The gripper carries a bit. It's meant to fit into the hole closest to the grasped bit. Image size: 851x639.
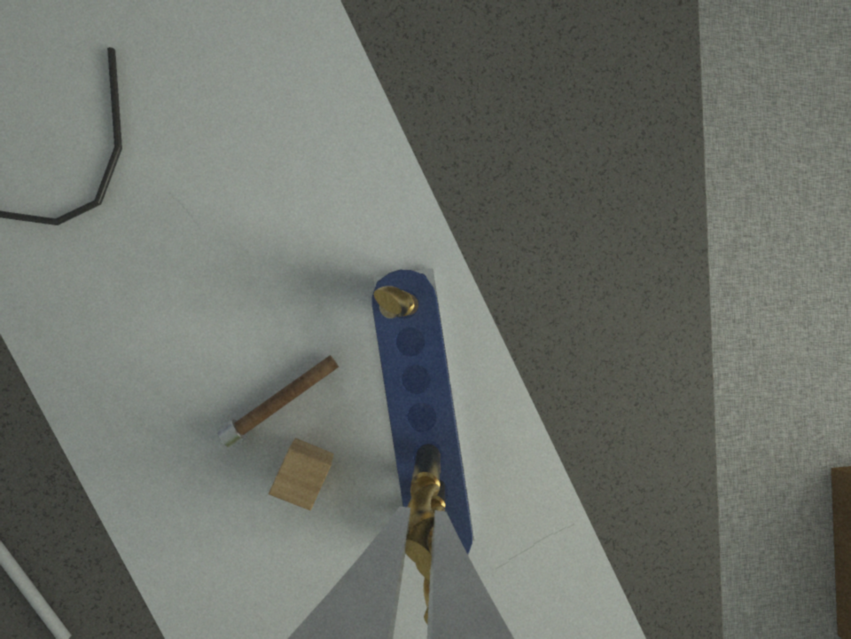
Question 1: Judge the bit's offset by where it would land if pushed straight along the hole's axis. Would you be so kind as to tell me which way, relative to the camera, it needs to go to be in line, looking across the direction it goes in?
Away from the camera

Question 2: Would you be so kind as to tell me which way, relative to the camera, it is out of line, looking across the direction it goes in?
Toward the camera

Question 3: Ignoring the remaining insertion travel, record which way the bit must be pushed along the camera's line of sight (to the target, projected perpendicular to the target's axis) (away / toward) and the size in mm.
Away, 1 mm
